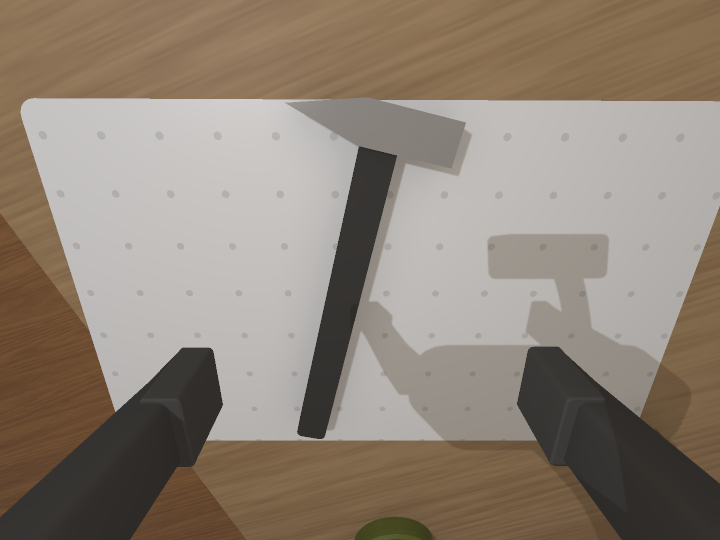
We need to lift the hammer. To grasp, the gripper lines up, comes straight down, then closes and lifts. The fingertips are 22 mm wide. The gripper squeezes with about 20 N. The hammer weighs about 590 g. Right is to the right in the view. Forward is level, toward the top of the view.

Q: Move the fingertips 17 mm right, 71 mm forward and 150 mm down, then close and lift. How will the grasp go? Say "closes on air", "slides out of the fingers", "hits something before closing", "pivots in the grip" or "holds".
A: holds

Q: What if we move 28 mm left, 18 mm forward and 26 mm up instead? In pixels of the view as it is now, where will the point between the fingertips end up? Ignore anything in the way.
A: (264, 386)

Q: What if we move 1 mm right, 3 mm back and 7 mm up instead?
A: (373, 400)

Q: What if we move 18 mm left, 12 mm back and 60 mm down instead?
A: (330, 319)

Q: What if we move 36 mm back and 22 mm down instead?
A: (368, 411)

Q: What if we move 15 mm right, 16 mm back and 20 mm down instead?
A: (404, 377)

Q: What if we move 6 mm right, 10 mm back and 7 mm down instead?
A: (385, 387)

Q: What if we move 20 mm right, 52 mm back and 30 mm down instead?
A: (408, 426)

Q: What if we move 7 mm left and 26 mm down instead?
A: (351, 336)
